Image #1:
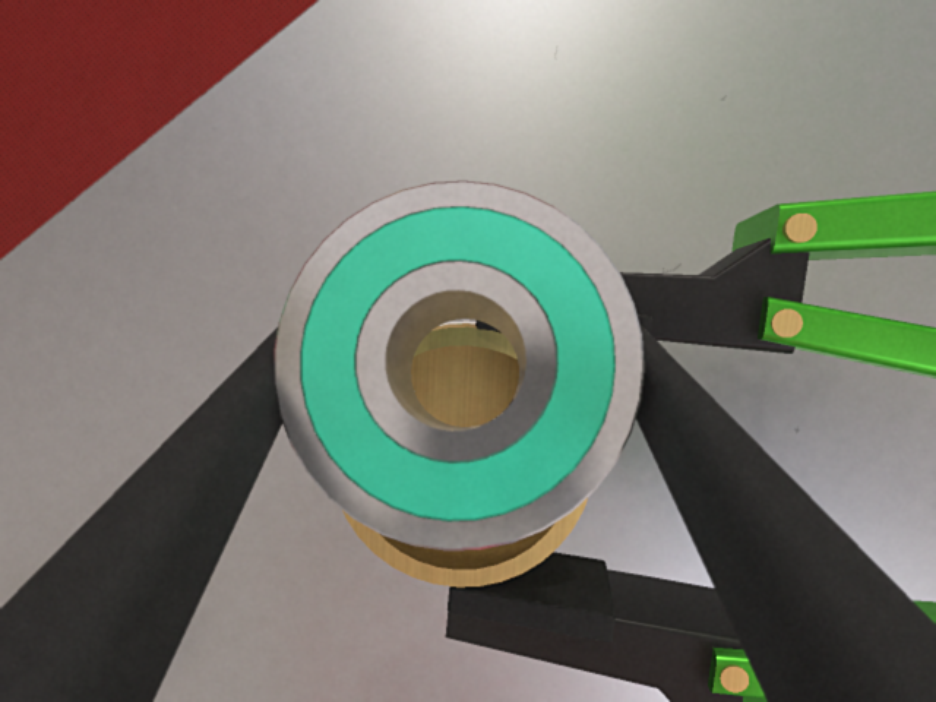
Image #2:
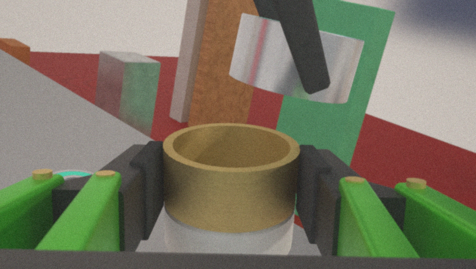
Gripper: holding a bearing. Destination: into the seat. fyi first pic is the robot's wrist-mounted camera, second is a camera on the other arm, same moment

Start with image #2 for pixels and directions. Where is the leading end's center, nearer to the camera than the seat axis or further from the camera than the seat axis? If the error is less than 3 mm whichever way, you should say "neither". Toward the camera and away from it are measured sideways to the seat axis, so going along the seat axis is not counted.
neither
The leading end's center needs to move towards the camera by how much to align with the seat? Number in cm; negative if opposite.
0.2
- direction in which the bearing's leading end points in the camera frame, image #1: [0.06, 0.10, 0.99]
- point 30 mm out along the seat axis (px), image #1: [459, 519]
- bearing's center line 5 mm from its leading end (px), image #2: [291, 71]
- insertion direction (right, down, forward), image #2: [-0.04, 0.94, 0.34]
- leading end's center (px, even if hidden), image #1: [464, 372]
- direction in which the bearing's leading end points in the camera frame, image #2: [-0.21, 0.94, 0.27]
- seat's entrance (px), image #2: [231, 144]
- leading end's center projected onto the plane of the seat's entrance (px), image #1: [465, 358]
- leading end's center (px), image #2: [287, 86]
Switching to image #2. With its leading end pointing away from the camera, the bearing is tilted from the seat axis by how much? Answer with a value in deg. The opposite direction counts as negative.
-4
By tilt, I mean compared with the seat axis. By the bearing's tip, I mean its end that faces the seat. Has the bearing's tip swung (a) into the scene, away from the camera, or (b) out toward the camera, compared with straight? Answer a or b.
b
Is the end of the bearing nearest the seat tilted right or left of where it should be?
left
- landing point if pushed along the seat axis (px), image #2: [283, 144]
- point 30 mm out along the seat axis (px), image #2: [234, 59]
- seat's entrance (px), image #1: [462, 459]
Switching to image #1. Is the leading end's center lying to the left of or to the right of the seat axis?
right
